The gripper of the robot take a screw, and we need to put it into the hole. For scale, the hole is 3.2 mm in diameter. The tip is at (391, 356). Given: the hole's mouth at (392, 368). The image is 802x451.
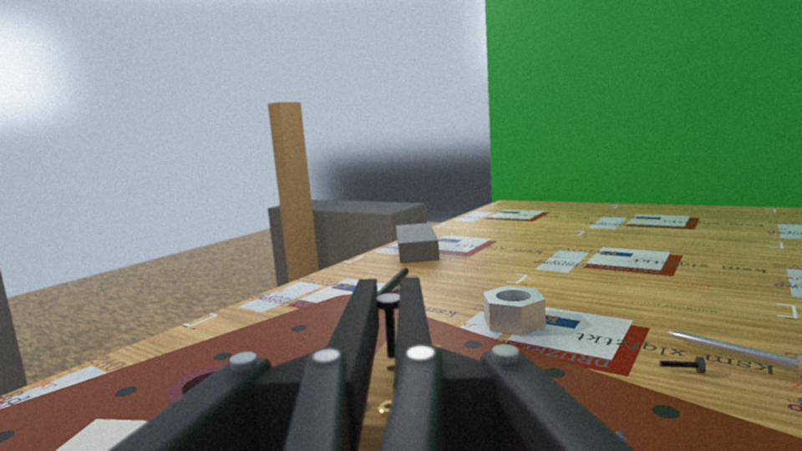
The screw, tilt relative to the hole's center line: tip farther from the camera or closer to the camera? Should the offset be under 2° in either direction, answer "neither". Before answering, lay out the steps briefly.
Tip at (391, 356)
10 mm back along its center line: (390, 323)
If it were straight, that would be at (389, 324)
The difference has a component of 0.0 px closer to the camera
At about 1.36 px/mm, that's 0.0 / 1.36 = 0.0 mm
Its tail end leans asin(0.0 / 10) = 0° that way
Answer: neither
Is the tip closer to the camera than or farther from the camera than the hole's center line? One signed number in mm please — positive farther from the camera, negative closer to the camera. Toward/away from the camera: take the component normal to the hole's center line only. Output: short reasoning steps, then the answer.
Tip at (391, 356), hole at (392, 368)
Gap along the axis ≈ 2.9 mm
Pushed straight in, it lands at (392, 365)
Its miss has a component of 2.3 px farther from the camera
Scale that way ≈ 1.63 px/mm
Offset = 2.3 / 1.63 = 1.4 mm
Answer: +1.4
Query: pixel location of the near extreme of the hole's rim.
(392, 370)
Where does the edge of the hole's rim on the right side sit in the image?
(398, 367)
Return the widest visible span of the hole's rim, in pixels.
11
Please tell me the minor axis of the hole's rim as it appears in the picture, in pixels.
5
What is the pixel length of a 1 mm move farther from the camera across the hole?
1.6
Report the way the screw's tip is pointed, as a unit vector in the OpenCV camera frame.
[0.04, 0.98, 0.20]
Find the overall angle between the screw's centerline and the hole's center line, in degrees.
2
